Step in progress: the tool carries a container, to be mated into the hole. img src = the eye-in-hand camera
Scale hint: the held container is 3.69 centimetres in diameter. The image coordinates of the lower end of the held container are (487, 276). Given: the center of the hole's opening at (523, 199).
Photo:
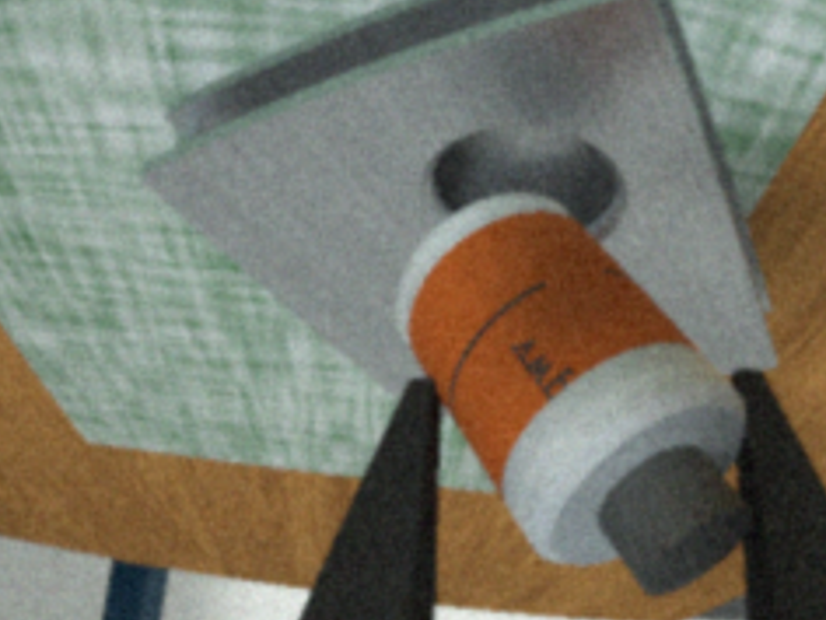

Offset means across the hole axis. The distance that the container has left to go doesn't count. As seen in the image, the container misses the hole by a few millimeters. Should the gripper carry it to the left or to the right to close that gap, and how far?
To the right, 6 mm
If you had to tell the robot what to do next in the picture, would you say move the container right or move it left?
I'd say move it right.
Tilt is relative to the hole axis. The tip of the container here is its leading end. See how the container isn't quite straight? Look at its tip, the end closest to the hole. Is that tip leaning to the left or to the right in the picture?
Left
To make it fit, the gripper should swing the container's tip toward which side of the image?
Right
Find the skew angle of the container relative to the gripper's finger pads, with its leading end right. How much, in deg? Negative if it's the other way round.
-30
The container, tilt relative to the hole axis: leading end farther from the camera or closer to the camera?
farther
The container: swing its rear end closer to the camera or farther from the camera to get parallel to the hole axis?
farther
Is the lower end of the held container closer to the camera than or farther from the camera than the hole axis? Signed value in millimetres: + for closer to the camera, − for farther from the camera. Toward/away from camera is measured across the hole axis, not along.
8
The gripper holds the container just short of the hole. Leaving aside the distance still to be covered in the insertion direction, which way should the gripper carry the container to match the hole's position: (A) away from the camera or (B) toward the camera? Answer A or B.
A
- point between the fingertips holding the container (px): (585, 381)
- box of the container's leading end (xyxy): [402, 198, 566, 347]
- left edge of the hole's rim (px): (429, 192)
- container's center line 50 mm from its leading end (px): (641, 477)
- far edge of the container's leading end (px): (494, 339)
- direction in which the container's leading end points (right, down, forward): [-0.50, -0.67, 0.55]
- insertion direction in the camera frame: [0.02, -0.90, 0.44]
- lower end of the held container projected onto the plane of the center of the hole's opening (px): (498, 170)
